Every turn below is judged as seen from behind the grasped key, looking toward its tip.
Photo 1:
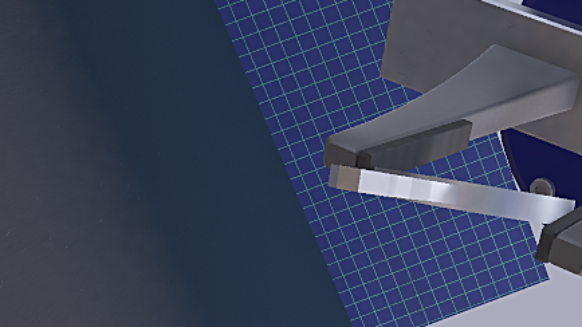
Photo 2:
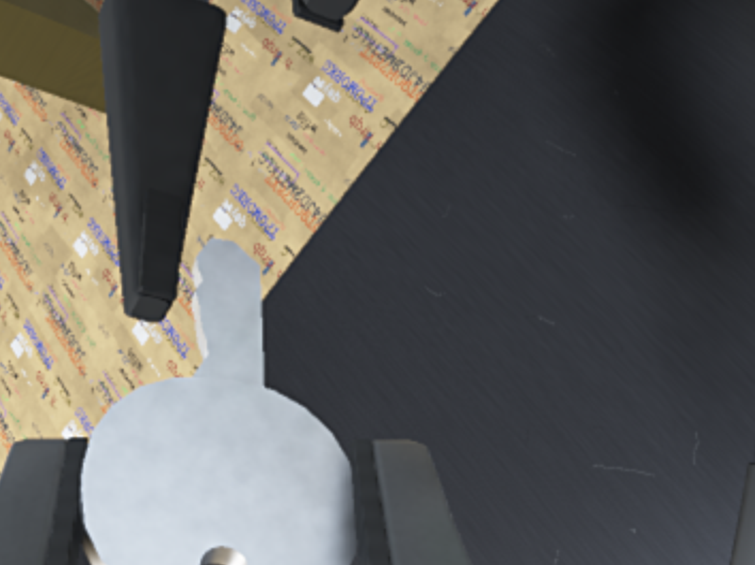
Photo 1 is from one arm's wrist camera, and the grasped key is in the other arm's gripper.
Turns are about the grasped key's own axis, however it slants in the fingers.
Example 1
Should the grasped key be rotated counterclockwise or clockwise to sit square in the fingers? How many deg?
12° counterclockwise
